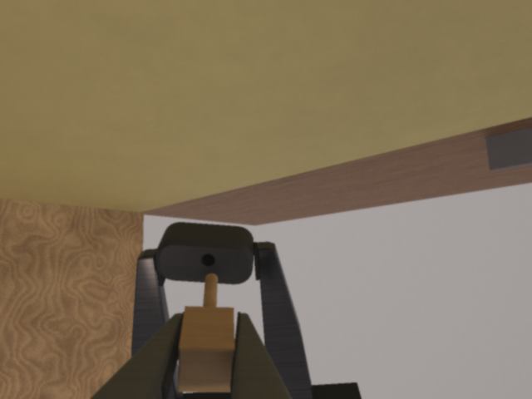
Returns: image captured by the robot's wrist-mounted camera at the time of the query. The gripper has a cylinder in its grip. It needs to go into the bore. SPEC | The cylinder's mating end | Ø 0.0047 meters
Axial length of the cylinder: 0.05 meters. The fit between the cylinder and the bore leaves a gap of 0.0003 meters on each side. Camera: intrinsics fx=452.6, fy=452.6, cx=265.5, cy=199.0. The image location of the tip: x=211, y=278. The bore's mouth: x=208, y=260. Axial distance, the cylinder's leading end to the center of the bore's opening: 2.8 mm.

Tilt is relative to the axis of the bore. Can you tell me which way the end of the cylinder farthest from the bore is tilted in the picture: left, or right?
Right
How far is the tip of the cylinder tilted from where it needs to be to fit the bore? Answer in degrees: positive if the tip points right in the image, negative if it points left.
-3°
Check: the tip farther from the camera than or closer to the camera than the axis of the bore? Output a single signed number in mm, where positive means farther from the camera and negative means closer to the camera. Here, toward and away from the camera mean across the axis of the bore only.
6.0
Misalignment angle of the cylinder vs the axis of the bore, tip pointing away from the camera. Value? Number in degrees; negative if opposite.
1
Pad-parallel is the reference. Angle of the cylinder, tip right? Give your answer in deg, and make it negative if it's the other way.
-5
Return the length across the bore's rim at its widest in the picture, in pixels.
14 px
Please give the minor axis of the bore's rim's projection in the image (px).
12 px
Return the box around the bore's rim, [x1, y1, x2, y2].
[201, 253, 215, 266]
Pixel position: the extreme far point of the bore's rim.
x=206, y=266
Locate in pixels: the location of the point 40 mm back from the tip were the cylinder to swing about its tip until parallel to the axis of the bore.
x=198, y=348
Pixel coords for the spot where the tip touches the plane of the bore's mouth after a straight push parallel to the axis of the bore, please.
x=212, y=274
